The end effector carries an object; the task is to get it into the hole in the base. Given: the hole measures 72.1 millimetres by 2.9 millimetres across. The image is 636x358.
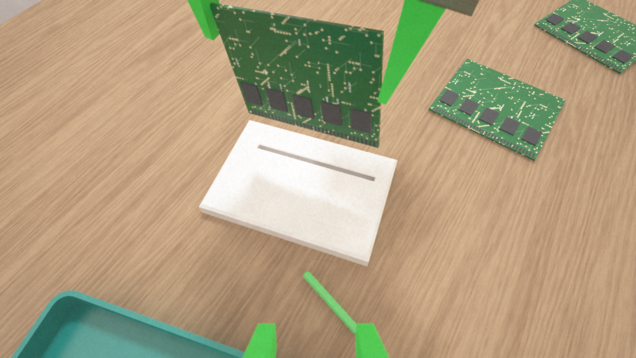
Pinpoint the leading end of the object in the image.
[310, 128]
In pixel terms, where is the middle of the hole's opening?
[314, 161]
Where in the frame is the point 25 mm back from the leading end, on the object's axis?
[303, 90]
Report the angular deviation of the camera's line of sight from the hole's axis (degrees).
35
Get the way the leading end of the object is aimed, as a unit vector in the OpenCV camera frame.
[0.11, 0.56, 0.82]
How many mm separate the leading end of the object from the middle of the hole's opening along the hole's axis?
35.8 mm
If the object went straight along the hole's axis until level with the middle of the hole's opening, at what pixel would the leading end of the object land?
[311, 169]
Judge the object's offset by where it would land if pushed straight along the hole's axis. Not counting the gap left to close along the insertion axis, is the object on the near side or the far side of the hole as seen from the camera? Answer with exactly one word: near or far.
near
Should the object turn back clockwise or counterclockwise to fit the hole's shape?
counterclockwise
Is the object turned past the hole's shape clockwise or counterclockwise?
clockwise
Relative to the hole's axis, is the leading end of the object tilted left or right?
Right
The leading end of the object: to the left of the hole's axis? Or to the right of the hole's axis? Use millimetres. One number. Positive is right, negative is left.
-1.9
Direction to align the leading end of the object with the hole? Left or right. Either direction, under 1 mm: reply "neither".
Right
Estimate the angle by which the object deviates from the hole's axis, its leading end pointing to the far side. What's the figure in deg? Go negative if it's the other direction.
-2
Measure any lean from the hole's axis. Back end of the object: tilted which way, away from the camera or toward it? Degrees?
Away from the camera, 2°
